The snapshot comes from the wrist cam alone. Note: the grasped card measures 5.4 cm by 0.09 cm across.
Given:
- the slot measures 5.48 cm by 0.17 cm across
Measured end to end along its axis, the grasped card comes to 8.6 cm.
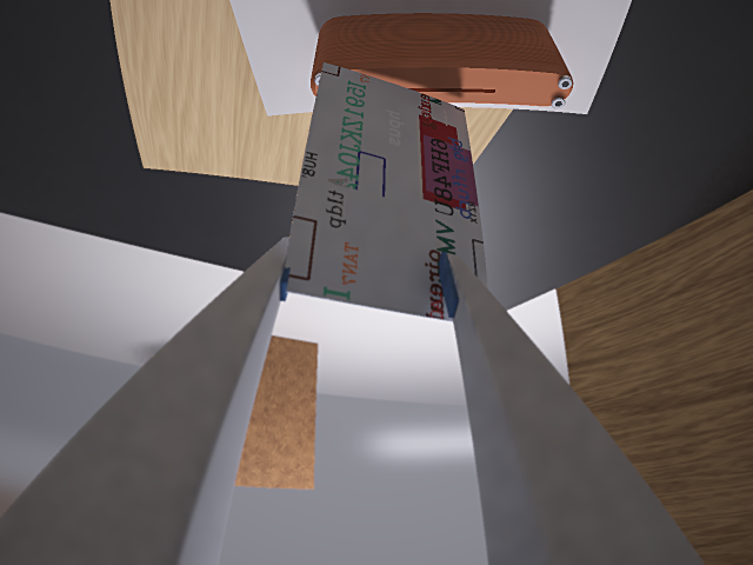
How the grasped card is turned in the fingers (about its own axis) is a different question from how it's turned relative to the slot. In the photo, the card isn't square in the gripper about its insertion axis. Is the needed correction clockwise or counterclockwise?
Counterclockwise

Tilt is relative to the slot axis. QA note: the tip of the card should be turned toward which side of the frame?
Left

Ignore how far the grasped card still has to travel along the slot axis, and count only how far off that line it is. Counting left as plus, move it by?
-8 mm

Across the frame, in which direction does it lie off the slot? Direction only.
left

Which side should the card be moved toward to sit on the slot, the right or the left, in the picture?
right

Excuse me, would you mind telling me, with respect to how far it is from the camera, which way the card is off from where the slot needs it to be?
Too near the camera

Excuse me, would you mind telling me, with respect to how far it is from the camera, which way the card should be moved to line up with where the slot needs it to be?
Farther from the camera

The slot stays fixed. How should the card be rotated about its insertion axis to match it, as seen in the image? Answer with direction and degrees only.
counterclockwise 23.8 degrees

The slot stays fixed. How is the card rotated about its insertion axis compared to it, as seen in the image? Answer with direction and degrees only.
clockwise 23.8 degrees

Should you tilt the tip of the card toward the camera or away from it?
toward
